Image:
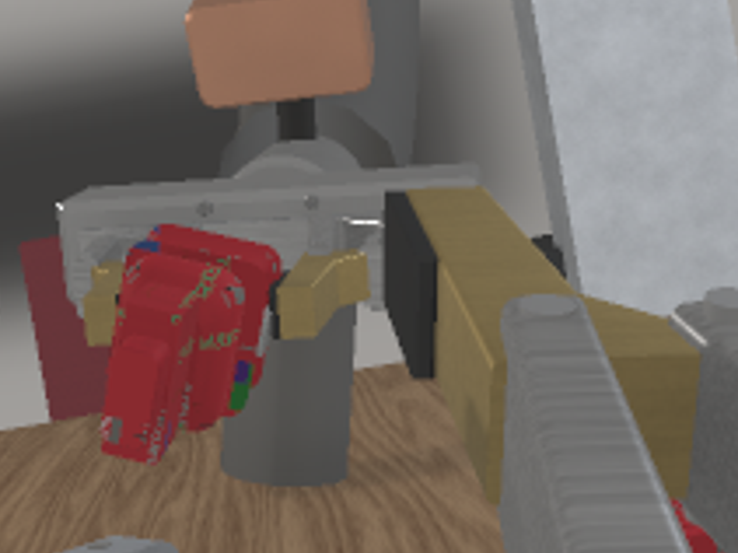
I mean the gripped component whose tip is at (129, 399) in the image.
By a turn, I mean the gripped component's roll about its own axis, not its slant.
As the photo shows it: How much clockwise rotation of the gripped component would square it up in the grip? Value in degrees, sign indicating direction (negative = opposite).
-15.7
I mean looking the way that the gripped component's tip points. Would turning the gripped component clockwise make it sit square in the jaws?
yes
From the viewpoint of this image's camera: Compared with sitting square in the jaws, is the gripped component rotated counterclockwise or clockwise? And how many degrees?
clockwise, 15.7°
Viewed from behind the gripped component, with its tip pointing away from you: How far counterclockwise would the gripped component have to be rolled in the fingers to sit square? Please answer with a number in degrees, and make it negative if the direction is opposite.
-15.7
